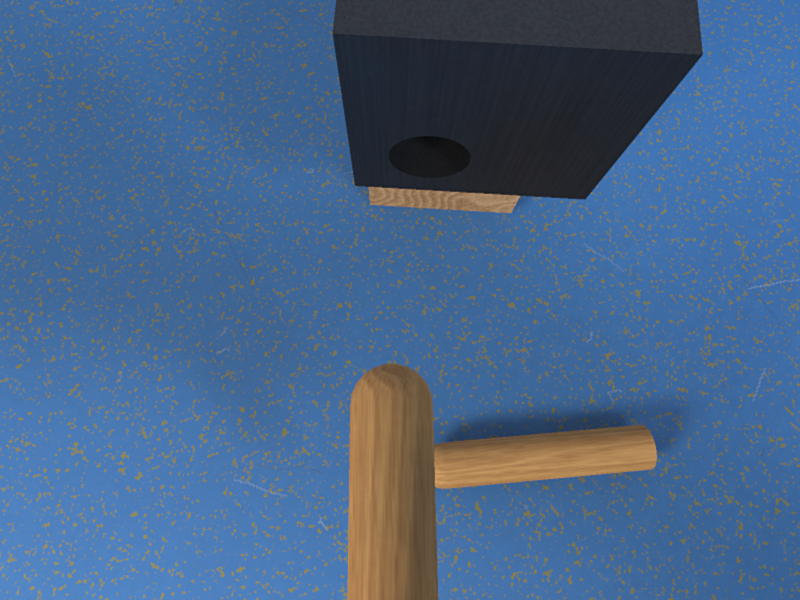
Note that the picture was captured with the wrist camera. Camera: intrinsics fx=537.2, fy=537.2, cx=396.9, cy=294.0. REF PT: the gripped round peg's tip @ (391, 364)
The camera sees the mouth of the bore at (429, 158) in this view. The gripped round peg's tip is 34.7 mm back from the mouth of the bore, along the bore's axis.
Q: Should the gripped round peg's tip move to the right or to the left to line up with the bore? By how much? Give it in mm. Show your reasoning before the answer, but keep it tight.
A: Tip at (391, 364), bore at (429, 158)
Gap along the axis ≈ 34.7 mm
Pushed straight in, it lands at (403, 168)
Its miss has a component of 25.0 px to the left
Scale that way ≈ 5.79 px/mm
Offset = 25.0 / 5.79 = 4.3 mm
Answer: 4.3 mm right
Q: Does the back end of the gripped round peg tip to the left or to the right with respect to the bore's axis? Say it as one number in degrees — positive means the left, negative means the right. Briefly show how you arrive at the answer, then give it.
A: Tip at (391, 364)
30 mm back along its center line: (392, 571)
If it were straight, that would be at (378, 570)
The difference has a component of 14.4 px to the right
At about 6.89 px/mm, that's 14.4 / 6.89 = 2.1 mm
Its back end leans asin(2.1 / 30) = 4° that way, so its tip points to the left
Answer: -4
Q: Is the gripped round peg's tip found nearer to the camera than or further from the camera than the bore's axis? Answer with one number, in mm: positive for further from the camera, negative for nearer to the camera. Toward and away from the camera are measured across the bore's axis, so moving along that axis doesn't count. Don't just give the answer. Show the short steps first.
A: Tip at (391, 364), bore at (429, 158)
Gap along the axis ≈ 34.7 mm
Pushed straight in, it lands at (403, 168)
Its miss has a component of 11.1 px further from the camera
Scale that way ≈ 2.86 px/mm
Offset = 11.1 / 2.86 = 3.9 mm
Answer: 3.9
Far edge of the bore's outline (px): (427, 177)
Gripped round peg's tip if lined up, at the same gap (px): (419, 362)
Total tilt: 4 degrees
